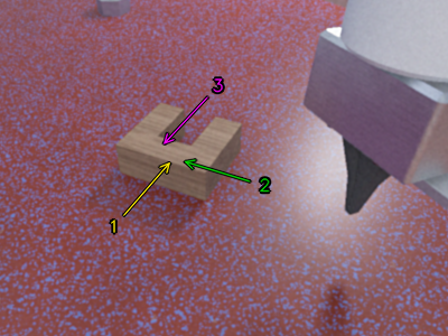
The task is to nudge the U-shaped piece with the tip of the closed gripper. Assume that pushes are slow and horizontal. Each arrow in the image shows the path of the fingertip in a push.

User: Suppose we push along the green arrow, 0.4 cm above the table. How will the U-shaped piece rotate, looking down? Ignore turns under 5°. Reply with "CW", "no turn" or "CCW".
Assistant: no turn
